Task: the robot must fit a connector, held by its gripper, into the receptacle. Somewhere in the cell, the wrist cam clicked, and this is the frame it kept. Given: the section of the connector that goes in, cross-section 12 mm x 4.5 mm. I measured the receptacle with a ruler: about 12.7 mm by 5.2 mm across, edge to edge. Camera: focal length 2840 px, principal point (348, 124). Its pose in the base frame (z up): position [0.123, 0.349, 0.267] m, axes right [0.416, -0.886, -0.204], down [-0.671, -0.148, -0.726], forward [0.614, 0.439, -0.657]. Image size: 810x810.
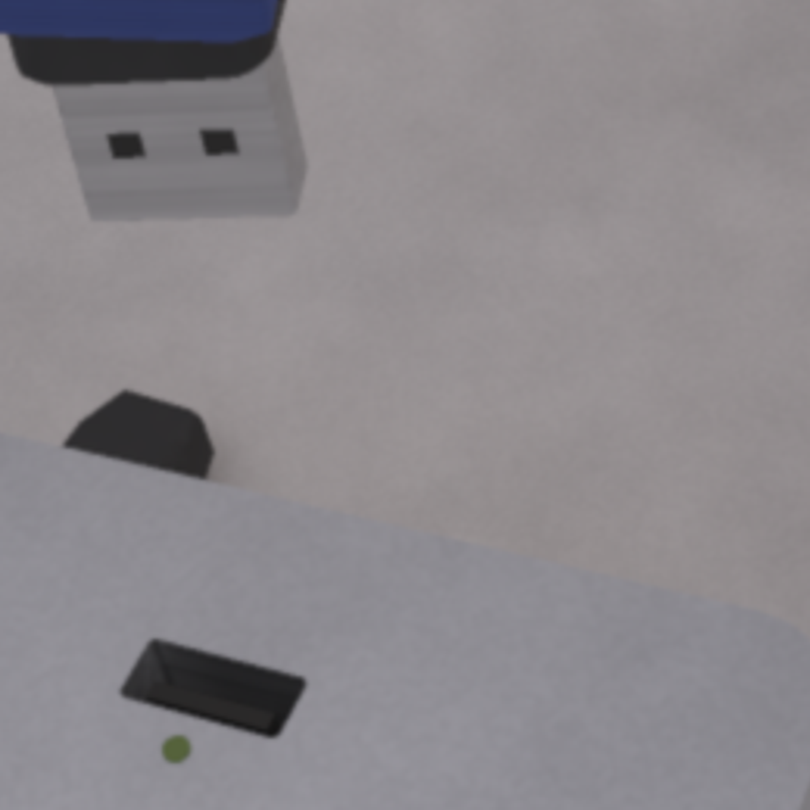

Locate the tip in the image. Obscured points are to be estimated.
(200, 195)

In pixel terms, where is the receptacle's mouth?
(212, 687)

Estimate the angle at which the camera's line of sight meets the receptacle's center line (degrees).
39°

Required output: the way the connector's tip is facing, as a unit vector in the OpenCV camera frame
[0.16, 0.77, 0.62]

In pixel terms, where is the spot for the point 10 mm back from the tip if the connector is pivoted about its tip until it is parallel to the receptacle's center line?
(156, 64)

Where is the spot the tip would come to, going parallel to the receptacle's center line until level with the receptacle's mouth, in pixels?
(368, 698)

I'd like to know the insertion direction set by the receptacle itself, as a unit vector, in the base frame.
[0.00, 0.00, -1.00]

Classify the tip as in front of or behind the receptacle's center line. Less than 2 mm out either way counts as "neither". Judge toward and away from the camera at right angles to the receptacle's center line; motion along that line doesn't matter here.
in front

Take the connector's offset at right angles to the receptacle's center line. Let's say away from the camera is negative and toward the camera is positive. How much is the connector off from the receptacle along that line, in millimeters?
+6 mm

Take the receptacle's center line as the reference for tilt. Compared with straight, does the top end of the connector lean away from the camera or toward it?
away

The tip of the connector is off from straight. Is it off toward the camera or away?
toward

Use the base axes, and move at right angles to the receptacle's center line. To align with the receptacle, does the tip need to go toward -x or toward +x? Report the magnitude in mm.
-x, 2 mm

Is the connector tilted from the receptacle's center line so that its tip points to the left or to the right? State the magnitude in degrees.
left, 3°

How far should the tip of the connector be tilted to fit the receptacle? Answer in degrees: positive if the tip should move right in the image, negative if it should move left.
+3°

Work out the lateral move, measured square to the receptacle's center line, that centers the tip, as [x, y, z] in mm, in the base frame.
[-2.3, 11.0, 0.0]

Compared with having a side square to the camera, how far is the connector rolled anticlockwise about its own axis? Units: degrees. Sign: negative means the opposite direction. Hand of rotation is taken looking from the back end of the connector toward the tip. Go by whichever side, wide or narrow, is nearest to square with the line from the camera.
-19

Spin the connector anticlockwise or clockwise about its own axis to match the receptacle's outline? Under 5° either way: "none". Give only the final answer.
clockwise

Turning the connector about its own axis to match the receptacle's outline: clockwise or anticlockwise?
clockwise

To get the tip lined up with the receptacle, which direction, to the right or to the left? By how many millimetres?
left, 10 mm

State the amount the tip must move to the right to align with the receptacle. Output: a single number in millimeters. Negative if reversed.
-10
